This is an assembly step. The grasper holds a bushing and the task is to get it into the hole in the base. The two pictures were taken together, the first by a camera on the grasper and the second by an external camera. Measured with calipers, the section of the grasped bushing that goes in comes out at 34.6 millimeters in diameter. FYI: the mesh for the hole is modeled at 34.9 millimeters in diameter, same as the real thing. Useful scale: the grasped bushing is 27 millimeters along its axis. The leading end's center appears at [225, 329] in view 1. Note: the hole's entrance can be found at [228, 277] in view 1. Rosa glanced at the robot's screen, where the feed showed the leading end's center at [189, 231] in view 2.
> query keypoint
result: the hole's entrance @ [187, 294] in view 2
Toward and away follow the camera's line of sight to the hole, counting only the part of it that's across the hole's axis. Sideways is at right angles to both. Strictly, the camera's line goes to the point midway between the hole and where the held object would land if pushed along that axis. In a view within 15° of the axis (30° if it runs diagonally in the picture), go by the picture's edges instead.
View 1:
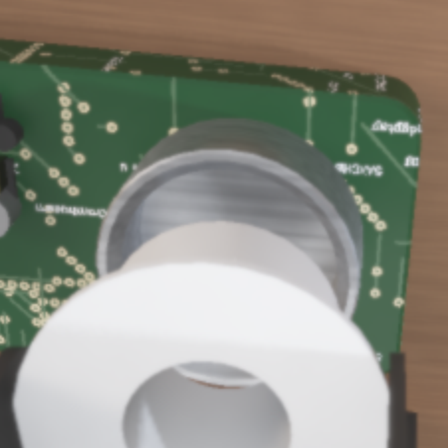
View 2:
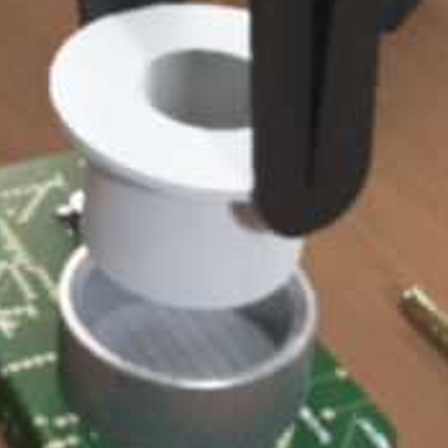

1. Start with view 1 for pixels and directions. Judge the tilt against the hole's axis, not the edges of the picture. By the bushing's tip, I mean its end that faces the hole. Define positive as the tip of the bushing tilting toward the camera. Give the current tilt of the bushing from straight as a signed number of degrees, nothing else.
-2

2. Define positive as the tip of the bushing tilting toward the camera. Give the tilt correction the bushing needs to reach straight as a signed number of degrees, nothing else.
2

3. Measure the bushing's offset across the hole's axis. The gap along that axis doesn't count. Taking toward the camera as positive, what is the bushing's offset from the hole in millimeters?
-1.0 mm

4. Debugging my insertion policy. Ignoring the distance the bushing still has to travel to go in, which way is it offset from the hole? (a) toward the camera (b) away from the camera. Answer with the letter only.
b

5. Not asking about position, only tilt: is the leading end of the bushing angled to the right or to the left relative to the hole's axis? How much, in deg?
4° left

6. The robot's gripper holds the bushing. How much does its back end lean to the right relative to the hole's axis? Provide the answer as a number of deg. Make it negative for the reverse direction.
4

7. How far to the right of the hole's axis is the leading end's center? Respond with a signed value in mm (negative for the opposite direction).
2.1

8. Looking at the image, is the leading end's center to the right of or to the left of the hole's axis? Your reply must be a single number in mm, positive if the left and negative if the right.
-2.1
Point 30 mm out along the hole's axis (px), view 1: [194, 373]
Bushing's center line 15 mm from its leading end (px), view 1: [216, 381]
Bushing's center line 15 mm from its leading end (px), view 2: [200, 155]
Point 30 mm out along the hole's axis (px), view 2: [200, 139]
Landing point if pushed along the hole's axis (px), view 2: [183, 302]
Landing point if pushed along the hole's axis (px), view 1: [239, 287]

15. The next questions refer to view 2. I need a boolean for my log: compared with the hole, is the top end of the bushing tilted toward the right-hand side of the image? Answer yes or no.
yes

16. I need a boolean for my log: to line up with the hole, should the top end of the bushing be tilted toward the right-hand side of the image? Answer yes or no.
no
